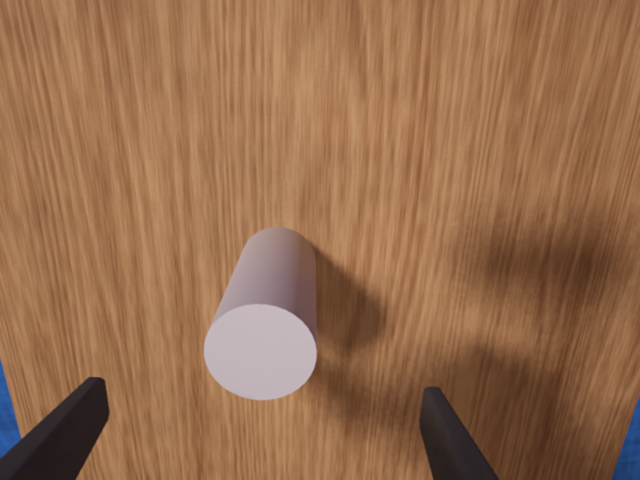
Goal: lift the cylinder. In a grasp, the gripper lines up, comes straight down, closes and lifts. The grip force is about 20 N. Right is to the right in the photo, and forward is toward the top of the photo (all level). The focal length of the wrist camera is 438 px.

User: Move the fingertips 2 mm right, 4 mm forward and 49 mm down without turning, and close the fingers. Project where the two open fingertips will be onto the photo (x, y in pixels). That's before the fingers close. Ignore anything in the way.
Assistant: [169, 299] and [397, 306]

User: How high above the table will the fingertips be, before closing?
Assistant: 39 mm

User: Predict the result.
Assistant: It's held firmly, and lifts cleanly.

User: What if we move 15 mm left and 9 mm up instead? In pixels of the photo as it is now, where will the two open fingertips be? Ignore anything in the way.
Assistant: [32, 422] and [372, 431]

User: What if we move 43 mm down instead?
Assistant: [159, 316] and [394, 324]

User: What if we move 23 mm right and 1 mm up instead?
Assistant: [189, 398] and [503, 406]

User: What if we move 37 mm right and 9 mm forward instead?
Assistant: [243, 366] and [562, 376]

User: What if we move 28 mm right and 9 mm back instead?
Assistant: [214, 423] and [517, 431]

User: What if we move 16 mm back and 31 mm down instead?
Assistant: [154, 374] and [397, 381]

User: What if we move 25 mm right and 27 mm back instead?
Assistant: [209, 470] and [498, 477]
